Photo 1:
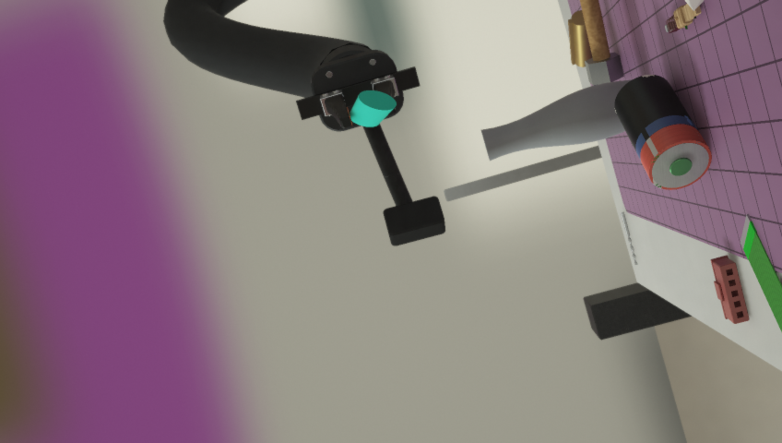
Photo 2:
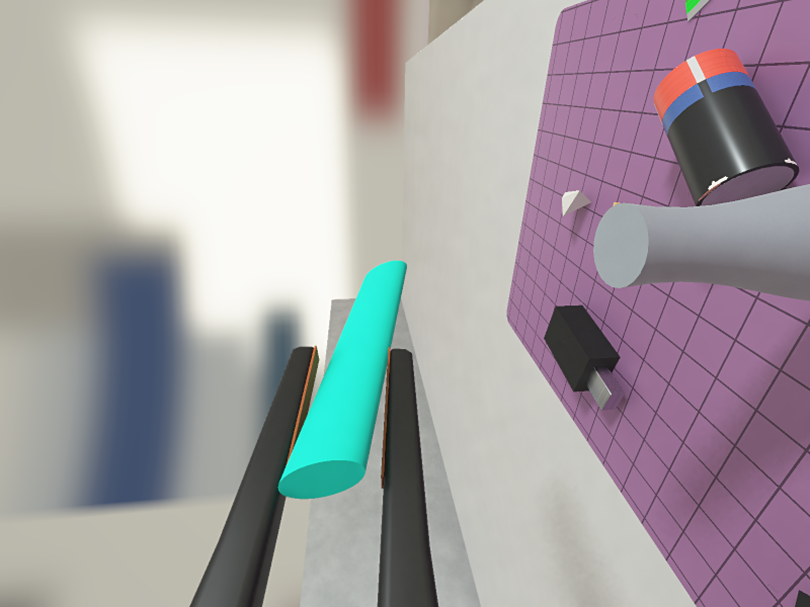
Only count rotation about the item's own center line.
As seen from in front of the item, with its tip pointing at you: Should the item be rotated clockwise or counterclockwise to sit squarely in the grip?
Counterclockwise
